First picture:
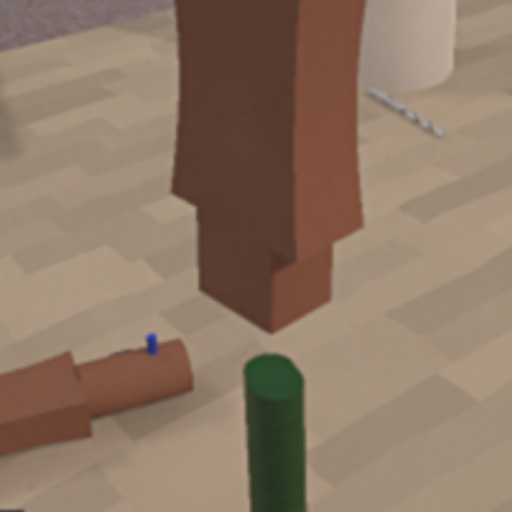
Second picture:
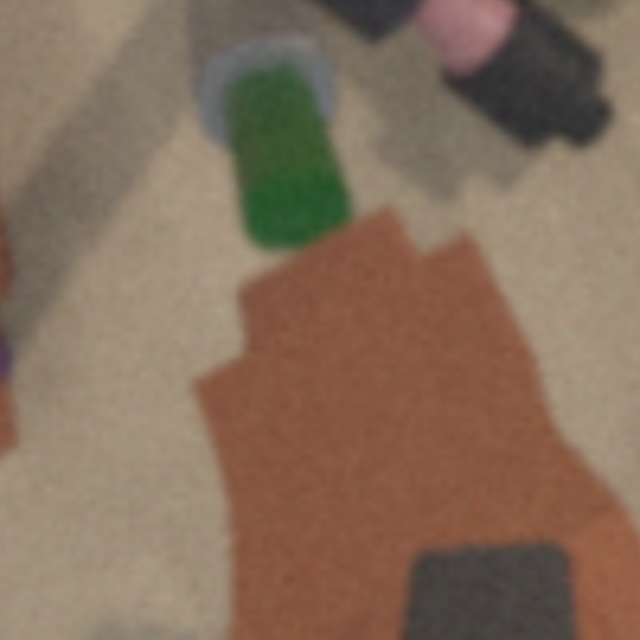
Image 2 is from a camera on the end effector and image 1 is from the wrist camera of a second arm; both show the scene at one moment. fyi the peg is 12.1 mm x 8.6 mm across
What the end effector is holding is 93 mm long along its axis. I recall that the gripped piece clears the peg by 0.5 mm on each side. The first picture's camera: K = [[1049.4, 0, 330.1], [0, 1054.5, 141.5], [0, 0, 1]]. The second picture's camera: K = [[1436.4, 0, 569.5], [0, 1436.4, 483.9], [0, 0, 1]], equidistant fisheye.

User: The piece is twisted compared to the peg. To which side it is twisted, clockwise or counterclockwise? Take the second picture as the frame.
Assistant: Counterclockwise

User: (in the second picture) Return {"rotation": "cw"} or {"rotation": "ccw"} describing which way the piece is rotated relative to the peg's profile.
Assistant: {"rotation": "ccw"}

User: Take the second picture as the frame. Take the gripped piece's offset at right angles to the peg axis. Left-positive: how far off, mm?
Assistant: -2.1 mm

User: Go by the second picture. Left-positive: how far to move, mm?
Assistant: 2.1 mm

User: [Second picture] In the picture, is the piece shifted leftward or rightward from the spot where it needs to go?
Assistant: It's shifted rightward.

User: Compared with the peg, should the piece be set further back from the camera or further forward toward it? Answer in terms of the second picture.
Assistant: Further forward

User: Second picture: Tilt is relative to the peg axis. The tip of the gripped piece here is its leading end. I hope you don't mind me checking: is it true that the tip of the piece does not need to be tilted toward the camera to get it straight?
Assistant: No

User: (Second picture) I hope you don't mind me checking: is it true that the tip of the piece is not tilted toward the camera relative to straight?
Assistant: Yes
